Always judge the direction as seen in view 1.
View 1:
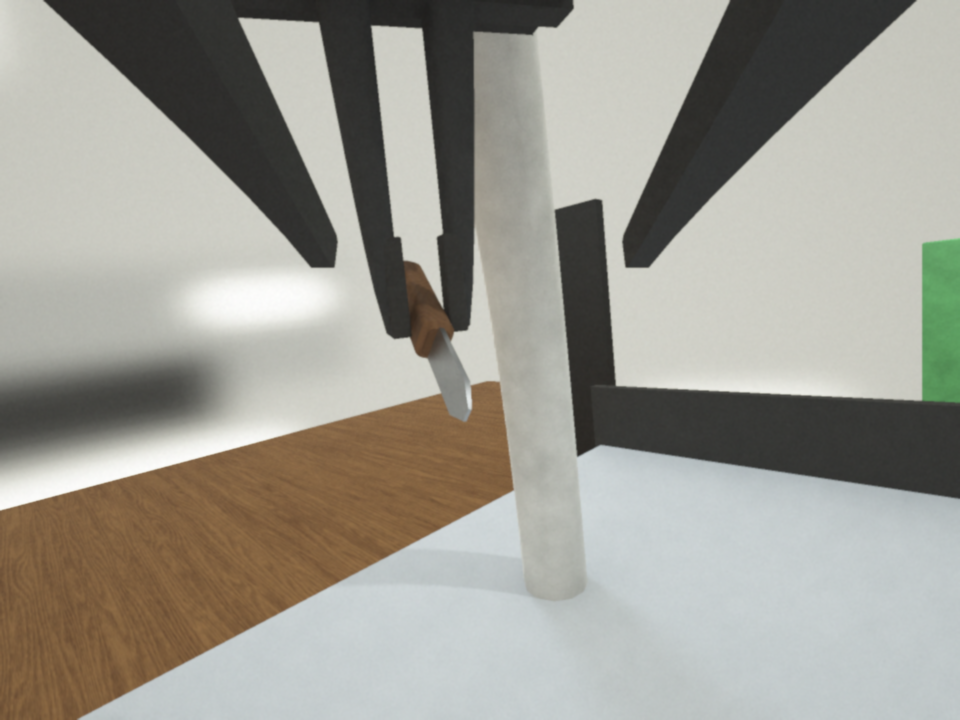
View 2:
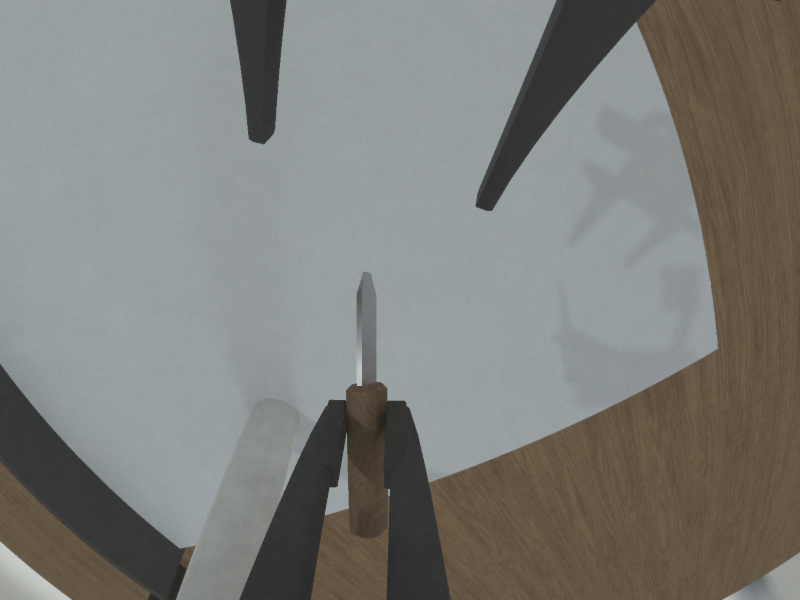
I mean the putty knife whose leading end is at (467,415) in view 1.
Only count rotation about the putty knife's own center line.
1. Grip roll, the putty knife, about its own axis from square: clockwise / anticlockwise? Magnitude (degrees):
clockwise, 19 degrees
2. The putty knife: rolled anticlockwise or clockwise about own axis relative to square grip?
clockwise
